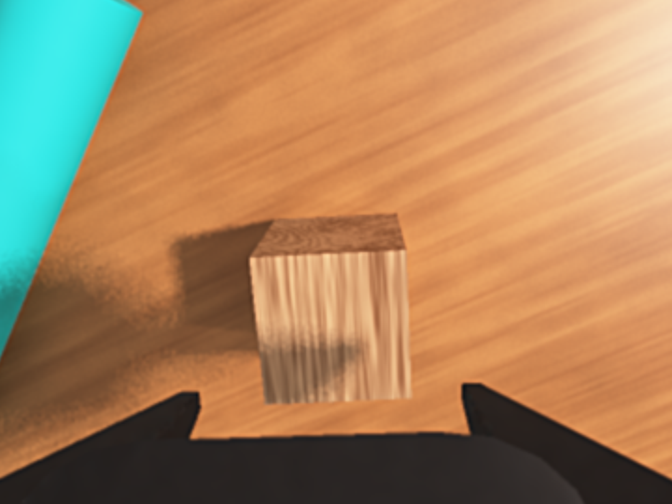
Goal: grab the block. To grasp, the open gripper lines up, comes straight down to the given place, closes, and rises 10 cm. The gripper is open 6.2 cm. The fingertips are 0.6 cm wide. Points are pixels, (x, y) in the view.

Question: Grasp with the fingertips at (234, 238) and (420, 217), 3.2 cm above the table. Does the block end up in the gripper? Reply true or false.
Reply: true
